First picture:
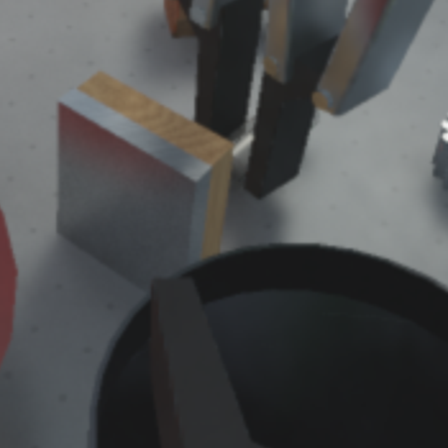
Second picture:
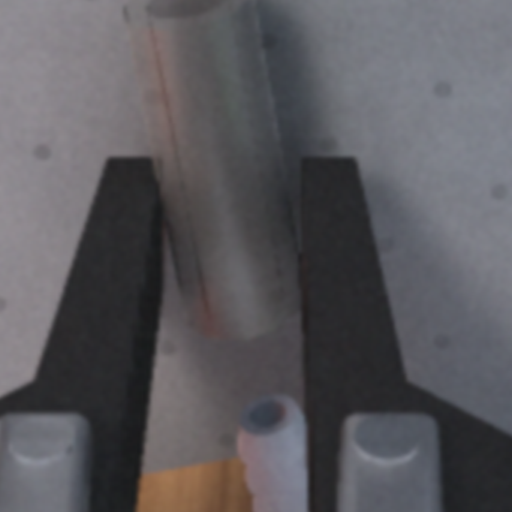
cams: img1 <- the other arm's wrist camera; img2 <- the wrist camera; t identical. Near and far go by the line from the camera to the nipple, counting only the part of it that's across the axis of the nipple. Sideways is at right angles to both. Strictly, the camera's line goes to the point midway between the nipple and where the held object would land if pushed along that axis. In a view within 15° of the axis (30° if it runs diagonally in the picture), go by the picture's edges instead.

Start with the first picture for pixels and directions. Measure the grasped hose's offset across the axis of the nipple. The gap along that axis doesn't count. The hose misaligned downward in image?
Yes

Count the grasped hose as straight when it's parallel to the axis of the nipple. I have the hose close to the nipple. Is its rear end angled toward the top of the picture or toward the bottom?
Bottom

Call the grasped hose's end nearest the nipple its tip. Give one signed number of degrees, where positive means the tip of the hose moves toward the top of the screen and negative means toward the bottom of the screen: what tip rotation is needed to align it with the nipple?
-3

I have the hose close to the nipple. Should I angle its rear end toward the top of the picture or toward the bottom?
Top

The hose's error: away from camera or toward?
Away from the camera.

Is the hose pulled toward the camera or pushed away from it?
pushed
